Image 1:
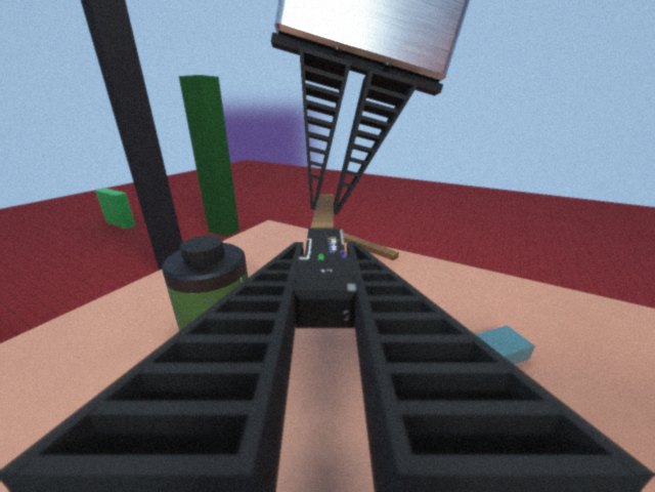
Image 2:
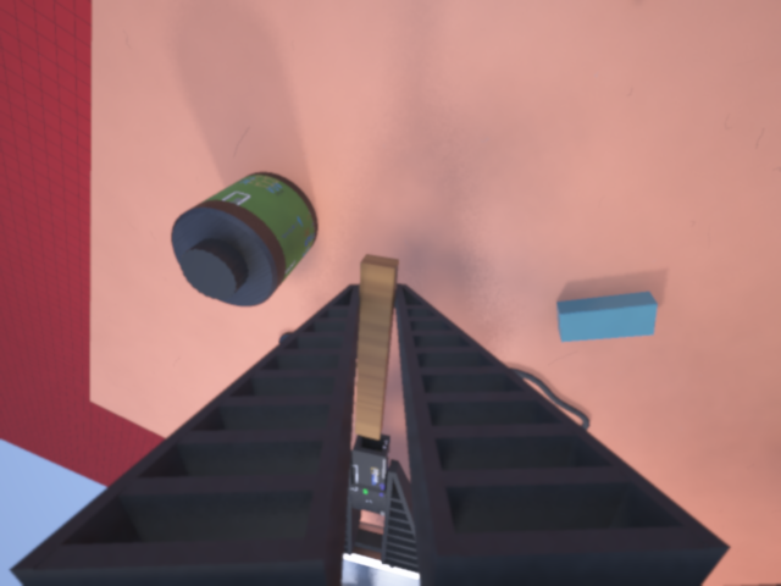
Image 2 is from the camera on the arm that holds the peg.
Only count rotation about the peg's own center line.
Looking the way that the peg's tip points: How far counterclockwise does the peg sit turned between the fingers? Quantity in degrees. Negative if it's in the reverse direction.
-15
